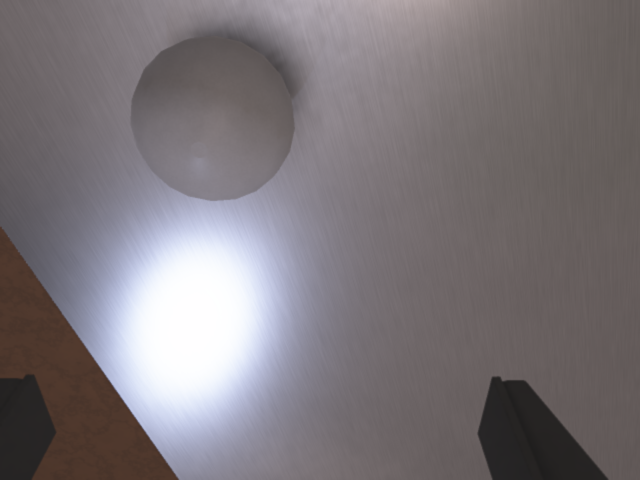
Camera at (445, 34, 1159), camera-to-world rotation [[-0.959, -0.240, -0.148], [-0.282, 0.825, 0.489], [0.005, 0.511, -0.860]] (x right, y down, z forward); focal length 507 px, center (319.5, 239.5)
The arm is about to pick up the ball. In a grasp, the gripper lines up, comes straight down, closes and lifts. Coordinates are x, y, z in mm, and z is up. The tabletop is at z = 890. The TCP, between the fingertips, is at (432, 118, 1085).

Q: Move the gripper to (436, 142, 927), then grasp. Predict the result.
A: A finger hits the ball on the way in.

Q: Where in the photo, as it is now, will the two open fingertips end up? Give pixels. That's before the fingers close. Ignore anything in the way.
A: (183, 183) and (365, 185)

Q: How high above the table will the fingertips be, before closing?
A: 37 mm

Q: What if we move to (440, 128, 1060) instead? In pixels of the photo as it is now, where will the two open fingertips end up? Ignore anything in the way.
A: (59, 347) and (409, 349)

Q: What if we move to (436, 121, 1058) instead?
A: (82, 324) and (436, 325)

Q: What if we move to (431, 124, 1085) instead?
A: (52, 423) and (476, 424)

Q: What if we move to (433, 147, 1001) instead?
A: (144, 278) and (384, 279)

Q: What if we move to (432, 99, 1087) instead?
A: (48, 344) and (530, 346)

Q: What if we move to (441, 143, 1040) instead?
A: (82, 335) and (378, 337)
